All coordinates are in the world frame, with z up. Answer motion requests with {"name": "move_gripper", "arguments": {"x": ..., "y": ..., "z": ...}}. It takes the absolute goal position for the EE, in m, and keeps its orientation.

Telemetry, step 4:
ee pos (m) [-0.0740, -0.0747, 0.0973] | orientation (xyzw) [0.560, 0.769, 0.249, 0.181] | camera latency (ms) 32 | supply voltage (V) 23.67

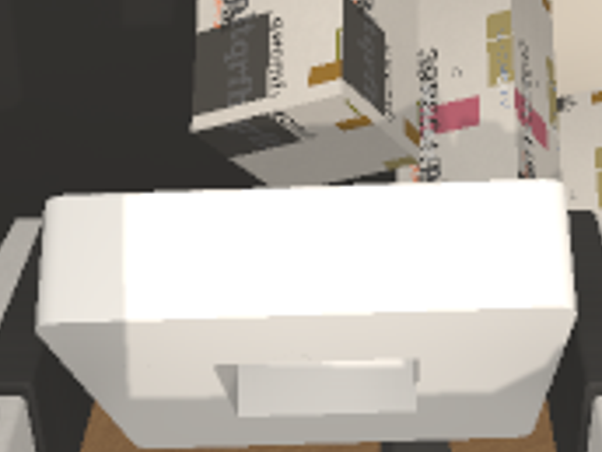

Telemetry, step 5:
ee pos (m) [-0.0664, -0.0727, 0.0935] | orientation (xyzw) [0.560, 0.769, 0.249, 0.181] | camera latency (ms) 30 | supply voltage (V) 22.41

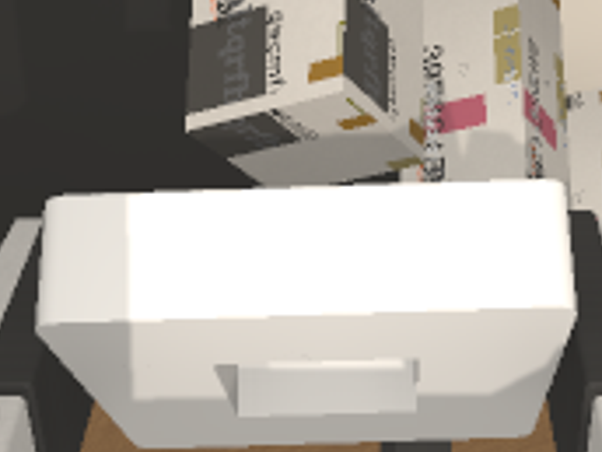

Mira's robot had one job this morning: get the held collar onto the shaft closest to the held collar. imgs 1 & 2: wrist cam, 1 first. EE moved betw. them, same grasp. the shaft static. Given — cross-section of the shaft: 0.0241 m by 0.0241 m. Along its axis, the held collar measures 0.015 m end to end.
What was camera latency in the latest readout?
30 ms

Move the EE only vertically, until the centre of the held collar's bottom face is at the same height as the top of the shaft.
{"name": "move_gripper", "arguments": {"x": -0.0664, "y": -0.0727, "z": 0.0754}}

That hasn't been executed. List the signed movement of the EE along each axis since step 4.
[0.0076, 0.0020, -0.0038]

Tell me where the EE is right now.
[-0.0664, -0.0727, 0.0935]

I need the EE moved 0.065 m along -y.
{"name": "move_gripper", "arguments": {"x": -0.0664, "y": -0.1377, "z": 0.0935}}
